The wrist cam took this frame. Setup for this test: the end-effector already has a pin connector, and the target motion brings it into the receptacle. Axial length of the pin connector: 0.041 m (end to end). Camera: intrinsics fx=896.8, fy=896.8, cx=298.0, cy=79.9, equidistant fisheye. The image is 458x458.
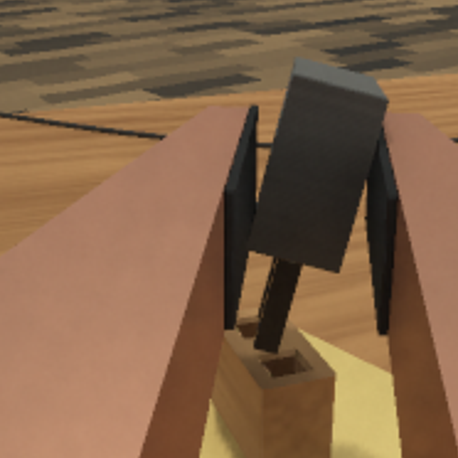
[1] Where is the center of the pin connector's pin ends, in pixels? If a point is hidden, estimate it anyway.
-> [267, 330]
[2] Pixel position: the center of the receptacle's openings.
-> [270, 343]
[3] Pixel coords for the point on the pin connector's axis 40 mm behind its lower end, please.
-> [337, 78]
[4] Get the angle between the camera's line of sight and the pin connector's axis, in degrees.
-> 68°
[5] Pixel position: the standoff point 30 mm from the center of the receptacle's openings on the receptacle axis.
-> [273, 160]
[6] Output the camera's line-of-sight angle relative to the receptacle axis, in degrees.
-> 60°
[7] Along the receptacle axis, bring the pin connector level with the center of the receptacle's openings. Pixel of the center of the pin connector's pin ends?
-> [267, 344]
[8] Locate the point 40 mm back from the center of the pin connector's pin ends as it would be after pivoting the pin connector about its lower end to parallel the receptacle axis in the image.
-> [272, 75]
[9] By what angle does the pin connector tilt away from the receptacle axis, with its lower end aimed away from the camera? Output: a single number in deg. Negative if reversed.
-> -6
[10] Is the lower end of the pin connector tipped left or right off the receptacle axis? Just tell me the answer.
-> Left
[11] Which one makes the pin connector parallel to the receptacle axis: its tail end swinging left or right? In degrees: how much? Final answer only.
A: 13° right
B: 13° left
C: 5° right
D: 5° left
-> B
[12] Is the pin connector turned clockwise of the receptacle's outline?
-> Yes.
